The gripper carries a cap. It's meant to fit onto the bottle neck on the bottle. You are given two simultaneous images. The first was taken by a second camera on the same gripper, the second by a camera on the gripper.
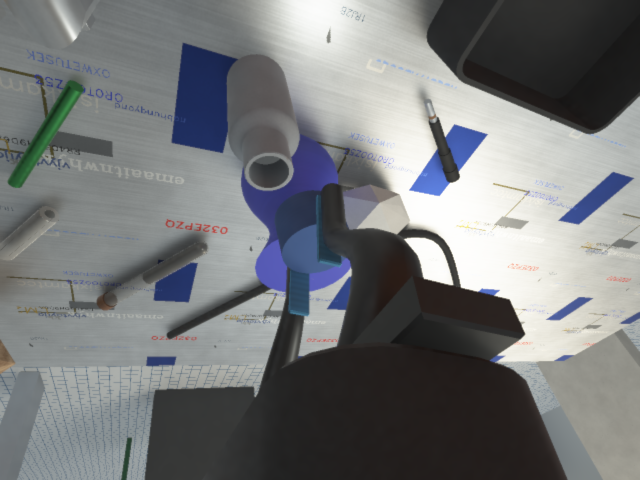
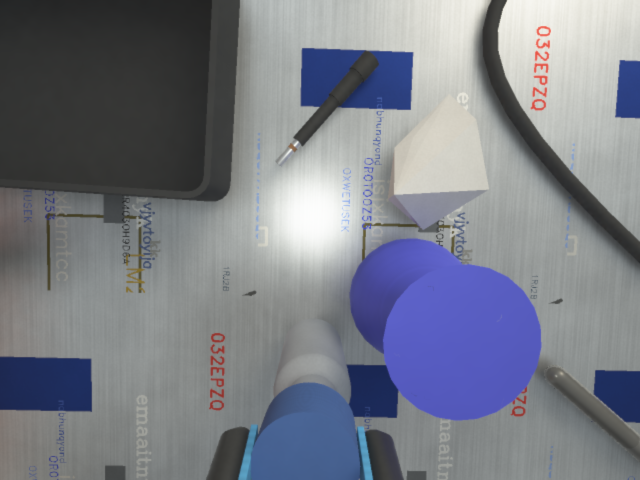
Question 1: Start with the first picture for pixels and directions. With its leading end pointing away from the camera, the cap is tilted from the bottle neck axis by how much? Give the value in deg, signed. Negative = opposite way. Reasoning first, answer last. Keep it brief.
Leading end at (307, 216)
10 mm back along its center line: (314, 237)
If it were straight, that would be at (312, 238)
The difference has a component of 0.6 px towards the camera
At about 2.03 px/mm, that's 0.6 / 2.03 = 0.3 mm
Its tail end leans asin(0.3 / 10) = 2° that way, so its leading end points away from the camera
Answer: 2
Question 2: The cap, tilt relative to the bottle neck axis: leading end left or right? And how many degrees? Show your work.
Leading end at (307, 216)
10 mm back along its center line: (314, 237)
If it were straight, that would be at (312, 238)
The difference has a component of 1.8 px right
At about 3.1 px/mm, that's 1.8 / 3.1 = 0.6 mm
Its tail end leans asin(0.6 / 10) = 3° that way, so its leading end points left
Answer: left, 3°
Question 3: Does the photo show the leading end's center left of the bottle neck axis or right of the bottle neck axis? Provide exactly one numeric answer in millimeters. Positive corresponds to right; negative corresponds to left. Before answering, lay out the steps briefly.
Leading end at (307, 216), bottle neck at (269, 172)
Gap along the axis ≈ 21.4 mm
Pushed straight on, it lands at (299, 176)
Its miss has a component of 28.9 px right
Scale that way ≈ 2.69 px/mm
Offset = 28.9 / 2.69 = 10.7 mm
Answer: 10.7
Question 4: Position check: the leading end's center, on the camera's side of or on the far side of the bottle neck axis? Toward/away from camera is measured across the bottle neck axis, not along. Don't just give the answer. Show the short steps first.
The first picture: leading end at (307, 216), bottle neck at (269, 172)
The second picture: leading end at (309, 427), bottle neck at (312, 423)
Let g be the gap along the axis, d the offset away from the first picture's camera, and s the offset to the right in the first picture
s ≈ 10.7 mm
In the first picture it looks 16.0 mm out along the axis: 0.62 g + 0.78 d - 0.05 s = 16.0
In the second picture it looks 0.7 mm out along the axis: 0.5 g - 0.35 d - 0.79 s = 0.7
Solving: g = 21.3 mm, d = 4.3 mm
Answer: far side
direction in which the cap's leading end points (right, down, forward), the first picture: [-0.23, -0.72, 0.66]
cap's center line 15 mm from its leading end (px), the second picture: (305, 464)
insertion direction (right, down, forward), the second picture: [-0.02, -0.06, 1.00]
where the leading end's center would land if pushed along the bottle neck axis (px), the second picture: (310, 387)
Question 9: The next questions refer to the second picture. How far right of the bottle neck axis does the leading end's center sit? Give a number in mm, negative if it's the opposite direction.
-0.7
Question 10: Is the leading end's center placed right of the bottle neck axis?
no
